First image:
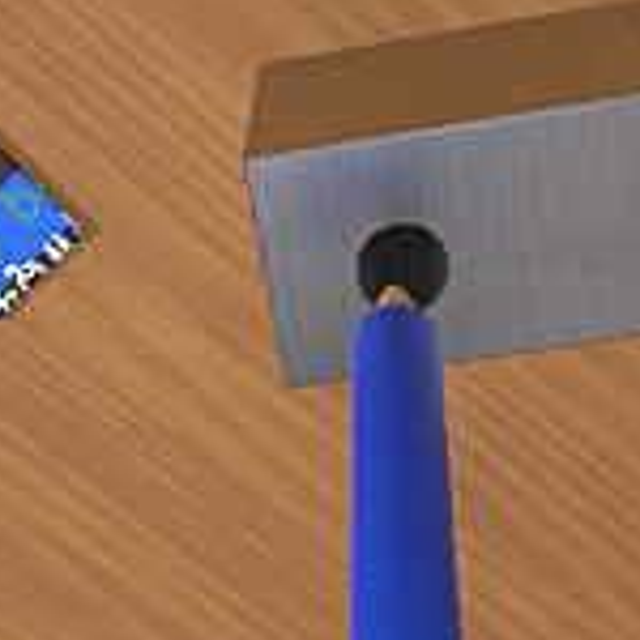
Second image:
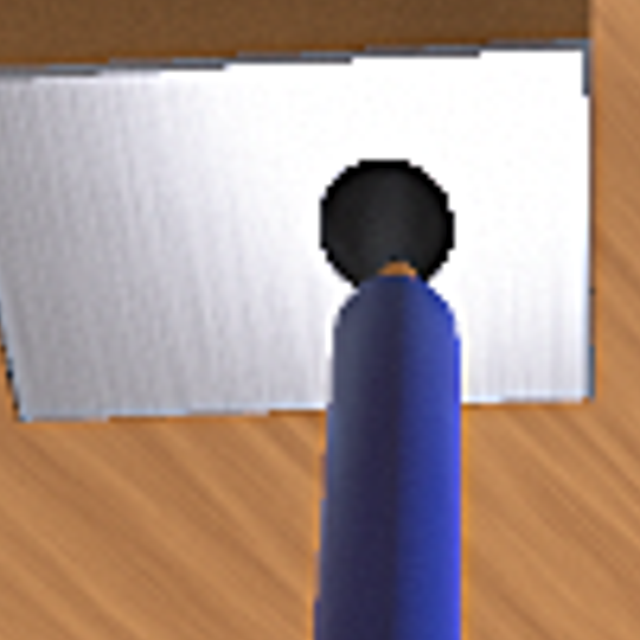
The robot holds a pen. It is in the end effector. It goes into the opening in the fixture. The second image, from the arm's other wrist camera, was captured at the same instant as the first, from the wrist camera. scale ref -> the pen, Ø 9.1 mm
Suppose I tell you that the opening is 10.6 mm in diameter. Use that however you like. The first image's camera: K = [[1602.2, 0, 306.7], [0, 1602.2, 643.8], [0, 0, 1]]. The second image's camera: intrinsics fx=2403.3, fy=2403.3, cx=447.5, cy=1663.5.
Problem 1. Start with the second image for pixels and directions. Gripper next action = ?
Tilt the pen's tail end 8.6° further from the camera, pivoting on its leading end. Move the pen 1.1 mm to the left. Then slide it straight in.
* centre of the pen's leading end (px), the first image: (394, 283)
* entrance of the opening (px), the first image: (402, 270)
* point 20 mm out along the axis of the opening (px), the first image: (409, 334)
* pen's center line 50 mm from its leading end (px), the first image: (403, 559)
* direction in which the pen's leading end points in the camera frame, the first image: [0.03, -0.65, 0.76]
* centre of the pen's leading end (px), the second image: (398, 262)
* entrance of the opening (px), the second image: (386, 227)
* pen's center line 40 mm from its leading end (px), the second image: (390, 529)
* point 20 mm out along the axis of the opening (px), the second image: (374, 389)
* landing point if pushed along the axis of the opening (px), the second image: (400, 229)
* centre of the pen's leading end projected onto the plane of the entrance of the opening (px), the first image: (393, 270)
